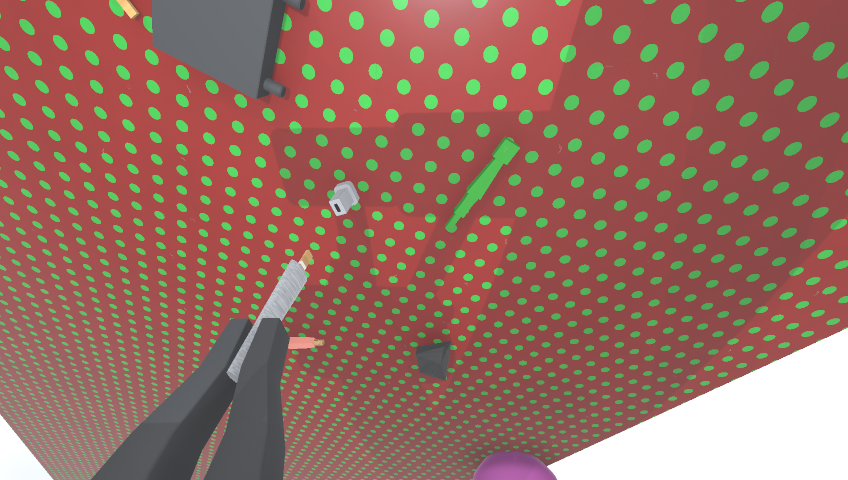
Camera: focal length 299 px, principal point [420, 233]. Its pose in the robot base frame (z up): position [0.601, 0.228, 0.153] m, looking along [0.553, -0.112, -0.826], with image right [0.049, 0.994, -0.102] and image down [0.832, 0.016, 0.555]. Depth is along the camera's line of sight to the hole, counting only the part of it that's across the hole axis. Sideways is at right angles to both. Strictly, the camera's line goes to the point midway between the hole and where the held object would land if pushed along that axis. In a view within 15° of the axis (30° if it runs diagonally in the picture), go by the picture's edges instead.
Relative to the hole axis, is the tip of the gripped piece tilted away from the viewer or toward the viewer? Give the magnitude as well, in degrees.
Away, 2°

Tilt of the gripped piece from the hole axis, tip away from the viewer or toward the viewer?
Away

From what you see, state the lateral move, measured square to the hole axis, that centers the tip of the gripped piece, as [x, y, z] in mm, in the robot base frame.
[-11.6, 8.1, 0.0]

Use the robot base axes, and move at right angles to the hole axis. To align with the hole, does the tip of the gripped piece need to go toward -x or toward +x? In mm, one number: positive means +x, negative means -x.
-11.6

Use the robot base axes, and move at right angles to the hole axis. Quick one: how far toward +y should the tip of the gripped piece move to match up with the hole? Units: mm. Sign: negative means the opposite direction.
8.1
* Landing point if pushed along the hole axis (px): [327, 226]

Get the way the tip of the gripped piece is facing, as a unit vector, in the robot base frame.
[0.00, -0.04, -1.00]
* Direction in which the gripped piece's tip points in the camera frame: [0.06, -0.55, 0.83]
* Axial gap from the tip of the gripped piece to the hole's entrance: 24.5 mm

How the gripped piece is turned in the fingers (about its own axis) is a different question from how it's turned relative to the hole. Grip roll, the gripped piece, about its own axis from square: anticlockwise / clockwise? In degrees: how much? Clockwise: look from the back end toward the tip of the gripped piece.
Unclear from this view: probably between 7° anticlockwise and 42° anticlockwise. A closer look or another angle would help.

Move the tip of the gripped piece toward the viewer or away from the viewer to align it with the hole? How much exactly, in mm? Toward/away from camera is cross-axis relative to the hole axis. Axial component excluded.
Toward, 14.1 mm

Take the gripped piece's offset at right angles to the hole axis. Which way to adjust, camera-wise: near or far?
Near.

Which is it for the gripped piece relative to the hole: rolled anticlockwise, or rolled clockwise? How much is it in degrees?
Unclear from this view: somewhere between 32° clockwise and 3° anticlockwise. A closer look or another angle would help.
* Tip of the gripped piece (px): [309, 253]

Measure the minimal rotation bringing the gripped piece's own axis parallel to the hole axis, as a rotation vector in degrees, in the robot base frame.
[3, 0, 0]
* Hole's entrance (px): [337, 207]
